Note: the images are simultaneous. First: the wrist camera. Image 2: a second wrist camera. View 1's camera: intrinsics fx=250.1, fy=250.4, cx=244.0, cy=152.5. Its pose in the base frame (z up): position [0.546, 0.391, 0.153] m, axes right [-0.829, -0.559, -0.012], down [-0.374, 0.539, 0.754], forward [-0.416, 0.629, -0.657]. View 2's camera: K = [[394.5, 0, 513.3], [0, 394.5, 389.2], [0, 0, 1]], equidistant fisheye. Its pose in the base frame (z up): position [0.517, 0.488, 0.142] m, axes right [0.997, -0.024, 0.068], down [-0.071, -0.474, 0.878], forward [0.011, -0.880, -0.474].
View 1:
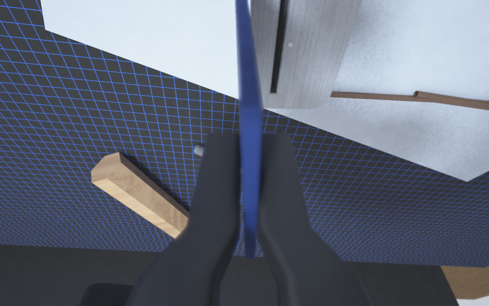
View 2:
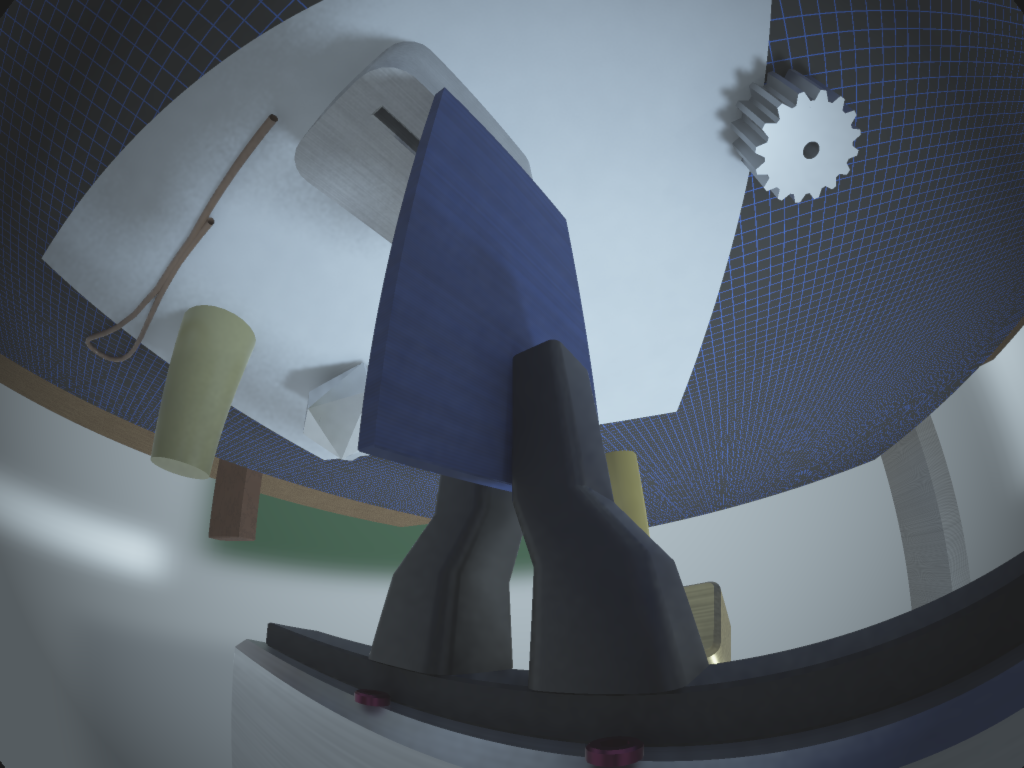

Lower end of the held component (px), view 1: (239, 37)
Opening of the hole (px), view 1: (279, 44)
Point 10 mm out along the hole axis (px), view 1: (281, 54)
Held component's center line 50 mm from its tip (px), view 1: (244, 108)
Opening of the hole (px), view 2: (445, 173)
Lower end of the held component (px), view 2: (509, 160)
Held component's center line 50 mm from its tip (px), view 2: (516, 299)
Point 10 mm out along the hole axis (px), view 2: (443, 191)
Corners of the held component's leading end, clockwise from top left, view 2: (435, 94), (444, 86), (566, 219), (557, 223)
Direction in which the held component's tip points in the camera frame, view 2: [-0.04, -0.90, 0.44]
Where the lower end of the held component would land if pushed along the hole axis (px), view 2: (507, 151)
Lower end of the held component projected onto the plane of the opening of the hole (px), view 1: (240, 32)

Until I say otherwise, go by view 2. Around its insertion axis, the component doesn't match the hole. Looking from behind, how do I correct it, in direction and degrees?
Clockwise by 2°

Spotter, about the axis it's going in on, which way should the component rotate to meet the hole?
Clockwise

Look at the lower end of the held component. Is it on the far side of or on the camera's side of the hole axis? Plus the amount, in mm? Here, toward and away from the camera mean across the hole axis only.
Camera's side, 7.4 mm

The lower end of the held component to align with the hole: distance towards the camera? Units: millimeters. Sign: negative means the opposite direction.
-7.4

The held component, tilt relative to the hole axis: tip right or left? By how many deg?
Right, 2°

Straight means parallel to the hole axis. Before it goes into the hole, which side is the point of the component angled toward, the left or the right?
It's angled toward the right.

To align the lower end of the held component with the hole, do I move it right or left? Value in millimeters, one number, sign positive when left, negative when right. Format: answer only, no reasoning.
+18.0

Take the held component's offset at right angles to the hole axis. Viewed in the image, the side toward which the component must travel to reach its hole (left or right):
Left

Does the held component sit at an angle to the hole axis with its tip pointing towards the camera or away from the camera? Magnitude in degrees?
Towards, 3°
